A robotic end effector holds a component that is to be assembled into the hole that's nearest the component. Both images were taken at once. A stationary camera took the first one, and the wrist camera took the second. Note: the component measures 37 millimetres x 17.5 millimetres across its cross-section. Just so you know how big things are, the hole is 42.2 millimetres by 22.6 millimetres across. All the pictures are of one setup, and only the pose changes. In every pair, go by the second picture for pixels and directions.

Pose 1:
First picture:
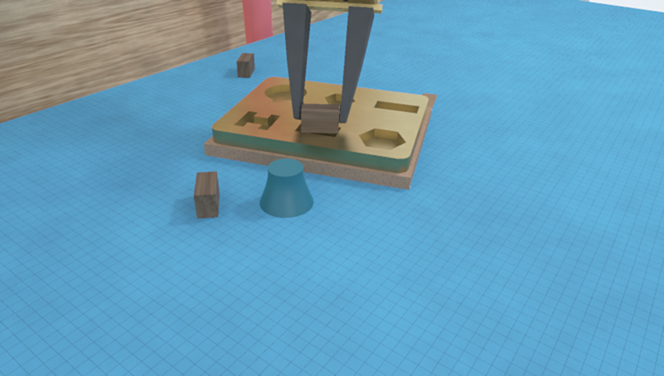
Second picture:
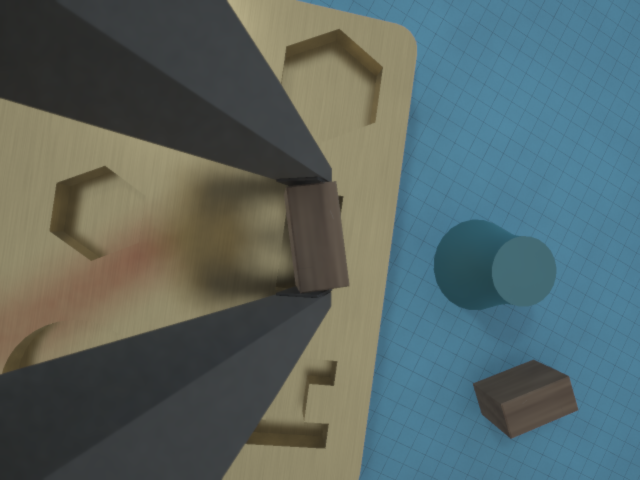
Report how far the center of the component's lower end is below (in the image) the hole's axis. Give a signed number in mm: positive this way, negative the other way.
-2
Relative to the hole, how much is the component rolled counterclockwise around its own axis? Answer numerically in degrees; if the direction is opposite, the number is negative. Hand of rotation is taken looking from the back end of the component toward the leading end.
15
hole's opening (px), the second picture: (309, 242)
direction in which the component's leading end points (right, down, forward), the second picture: [-0.14, -0.01, 0.99]

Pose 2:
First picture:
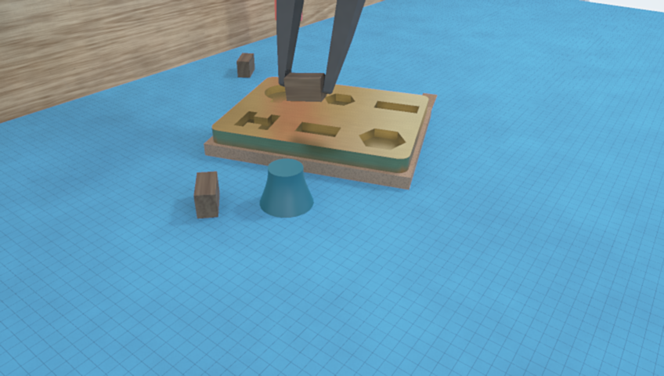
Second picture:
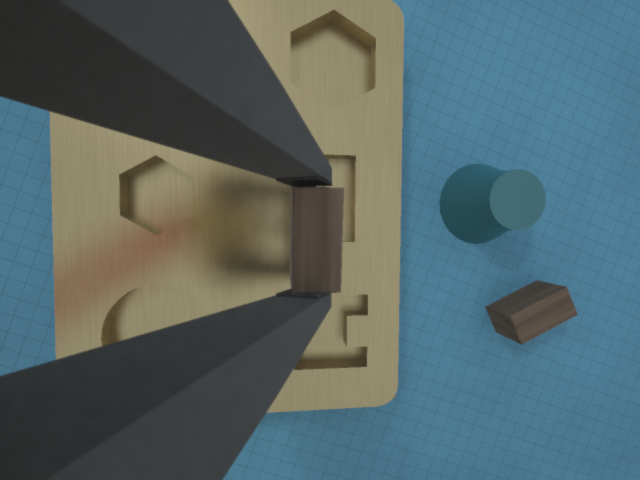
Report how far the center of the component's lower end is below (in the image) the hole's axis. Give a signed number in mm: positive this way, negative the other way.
16
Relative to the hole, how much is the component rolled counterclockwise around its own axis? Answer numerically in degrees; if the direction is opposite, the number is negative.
0
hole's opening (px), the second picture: (332, 198)
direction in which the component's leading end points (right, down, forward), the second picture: [-0.12, -0.15, 0.98]

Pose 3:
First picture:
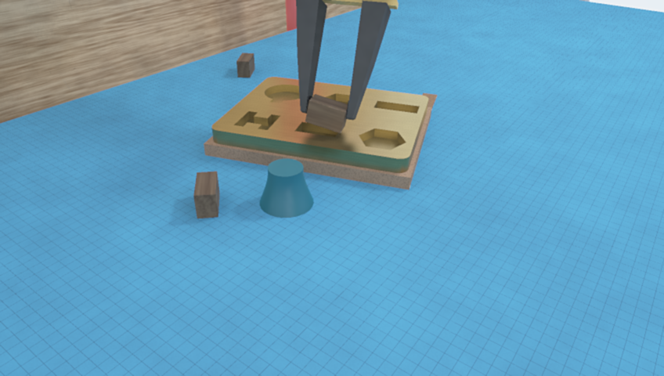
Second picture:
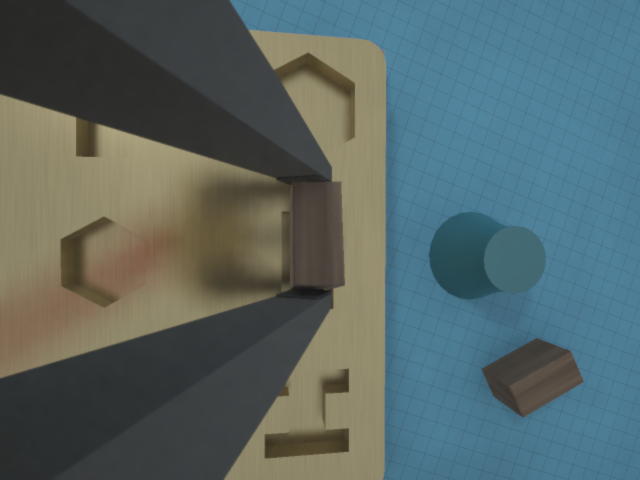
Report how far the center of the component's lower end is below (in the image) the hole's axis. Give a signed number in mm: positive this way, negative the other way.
-8
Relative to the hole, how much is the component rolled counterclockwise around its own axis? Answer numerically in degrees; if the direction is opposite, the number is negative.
0
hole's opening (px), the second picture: (307, 260)
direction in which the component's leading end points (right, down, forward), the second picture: [-0.13, 0.18, 0.97]

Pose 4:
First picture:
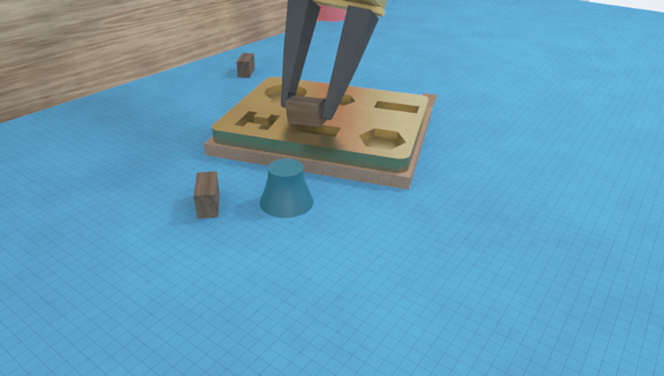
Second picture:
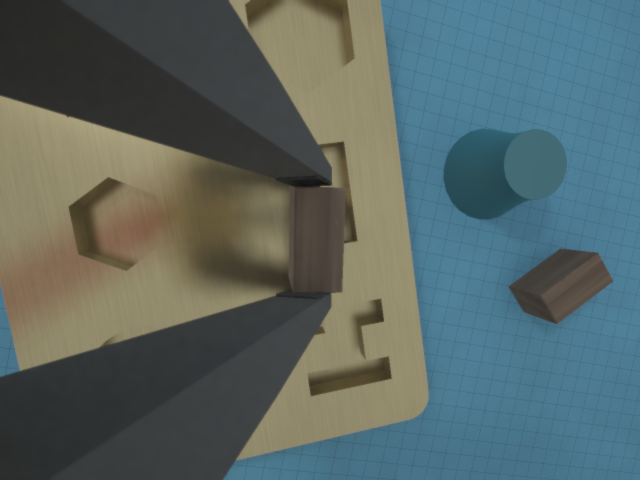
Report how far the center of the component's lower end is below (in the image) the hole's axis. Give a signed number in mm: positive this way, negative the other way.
15
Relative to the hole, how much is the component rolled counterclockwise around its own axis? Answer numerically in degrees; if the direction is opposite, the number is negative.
-9
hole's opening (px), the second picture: (324, 195)
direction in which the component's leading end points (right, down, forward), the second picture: [-0.16, -0.17, 0.97]

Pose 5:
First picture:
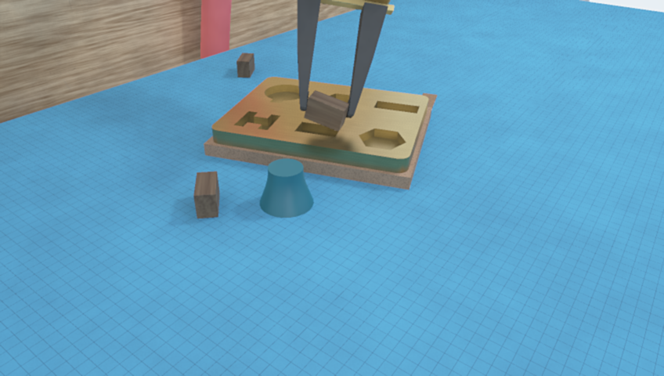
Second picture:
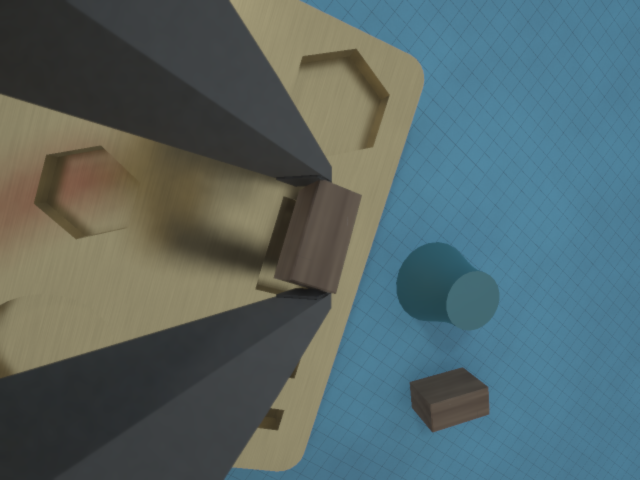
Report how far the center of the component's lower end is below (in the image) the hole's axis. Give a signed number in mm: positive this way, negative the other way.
-6
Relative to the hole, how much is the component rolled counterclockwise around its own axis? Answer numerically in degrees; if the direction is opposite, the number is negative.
-2
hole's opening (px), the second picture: (293, 250)
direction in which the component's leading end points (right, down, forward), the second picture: [-0.36, 0.07, 0.93]

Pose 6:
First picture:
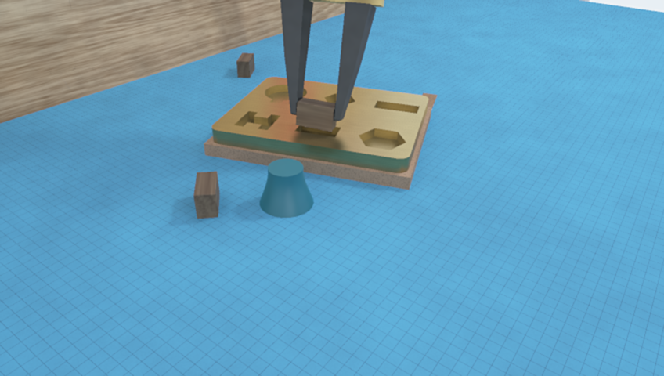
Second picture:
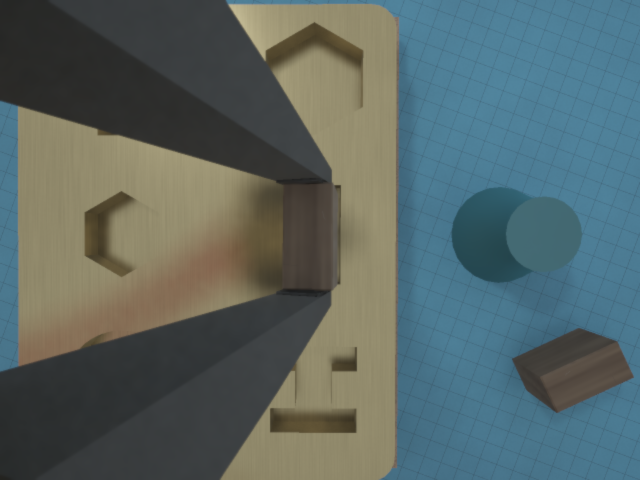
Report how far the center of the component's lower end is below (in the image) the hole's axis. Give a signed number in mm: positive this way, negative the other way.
2
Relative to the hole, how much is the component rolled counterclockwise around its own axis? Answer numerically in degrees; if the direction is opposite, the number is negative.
0
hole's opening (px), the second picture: (313, 234)
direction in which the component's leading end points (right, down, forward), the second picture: [0.12, 0.04, 0.99]
